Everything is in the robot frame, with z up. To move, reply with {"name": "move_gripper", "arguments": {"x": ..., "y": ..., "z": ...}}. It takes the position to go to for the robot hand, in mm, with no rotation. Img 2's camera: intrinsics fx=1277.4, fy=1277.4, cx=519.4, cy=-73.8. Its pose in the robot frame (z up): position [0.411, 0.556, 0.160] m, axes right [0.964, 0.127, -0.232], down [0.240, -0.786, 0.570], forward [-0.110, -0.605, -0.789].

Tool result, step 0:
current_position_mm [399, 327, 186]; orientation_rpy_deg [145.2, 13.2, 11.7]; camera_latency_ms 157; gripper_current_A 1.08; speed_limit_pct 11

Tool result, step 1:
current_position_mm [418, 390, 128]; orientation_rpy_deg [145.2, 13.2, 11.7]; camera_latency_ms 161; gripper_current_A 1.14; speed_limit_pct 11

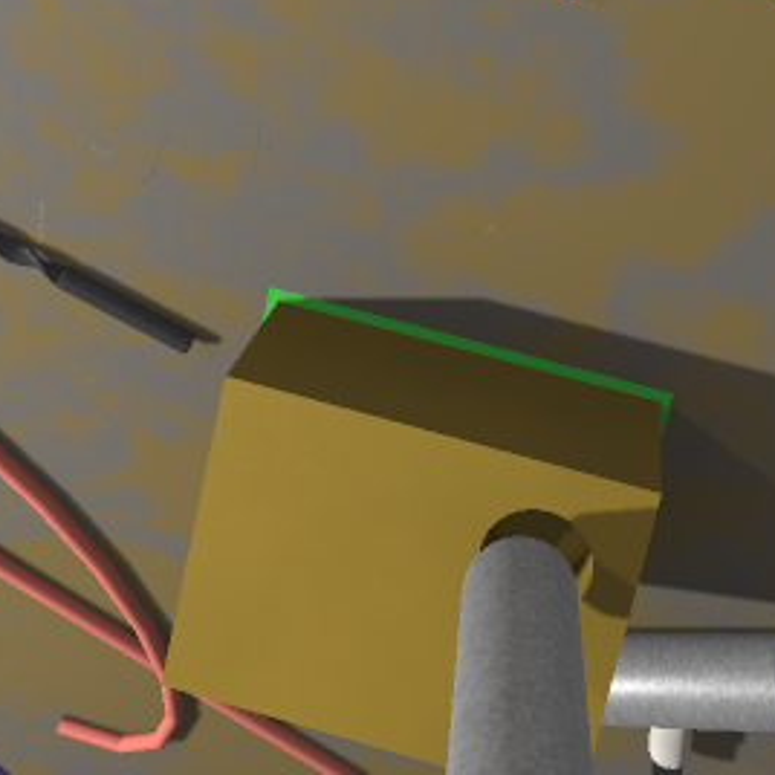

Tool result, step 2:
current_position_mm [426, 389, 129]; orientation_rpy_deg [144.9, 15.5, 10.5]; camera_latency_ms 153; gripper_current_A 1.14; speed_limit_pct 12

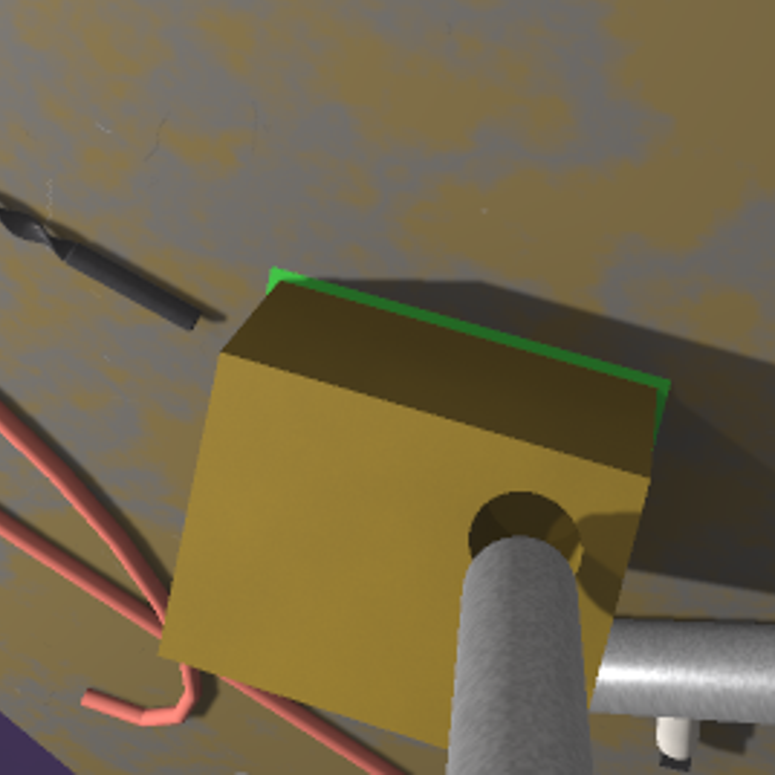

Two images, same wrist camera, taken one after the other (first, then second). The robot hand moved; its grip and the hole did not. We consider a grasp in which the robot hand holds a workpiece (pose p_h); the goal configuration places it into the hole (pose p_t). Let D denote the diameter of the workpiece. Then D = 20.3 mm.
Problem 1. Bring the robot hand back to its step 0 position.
{"name": "move_gripper", "arguments": {"x": 399, "y": 327, "z": 186}}

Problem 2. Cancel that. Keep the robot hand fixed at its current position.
{"name": "move_gripper", "arguments": {"x": 426, "y": 389, "z": 129}}
